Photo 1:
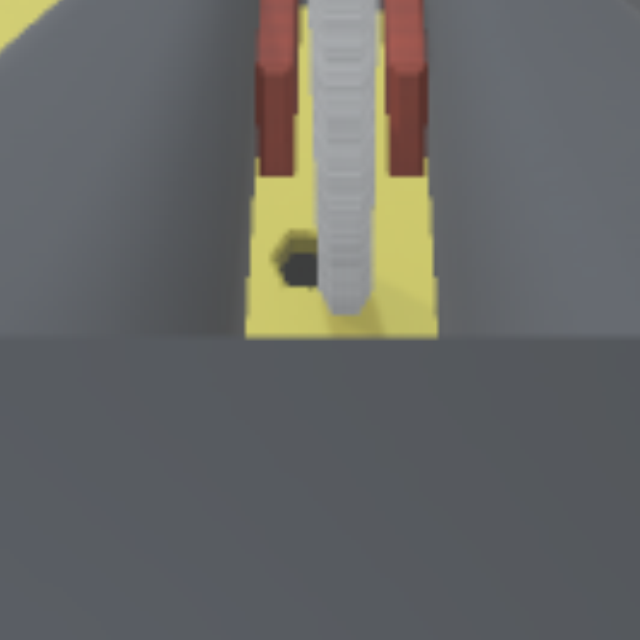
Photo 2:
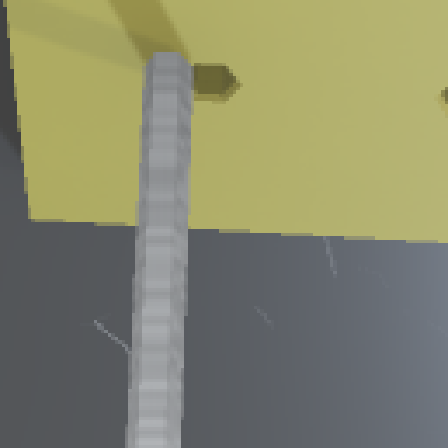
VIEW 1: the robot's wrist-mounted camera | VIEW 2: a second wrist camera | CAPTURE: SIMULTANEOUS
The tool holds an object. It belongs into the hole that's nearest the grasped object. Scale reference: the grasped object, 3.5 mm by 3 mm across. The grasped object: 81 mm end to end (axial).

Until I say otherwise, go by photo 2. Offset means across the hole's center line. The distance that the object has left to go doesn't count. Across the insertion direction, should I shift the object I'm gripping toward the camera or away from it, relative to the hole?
I should shift it away from the camera.
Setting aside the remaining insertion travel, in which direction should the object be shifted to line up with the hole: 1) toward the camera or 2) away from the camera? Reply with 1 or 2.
2
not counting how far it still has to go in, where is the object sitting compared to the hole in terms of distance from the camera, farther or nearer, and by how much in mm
nearer, 1.7 mm
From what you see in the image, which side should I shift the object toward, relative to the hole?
The right
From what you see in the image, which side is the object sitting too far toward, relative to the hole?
The left
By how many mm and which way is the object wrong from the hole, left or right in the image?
2.9 mm left
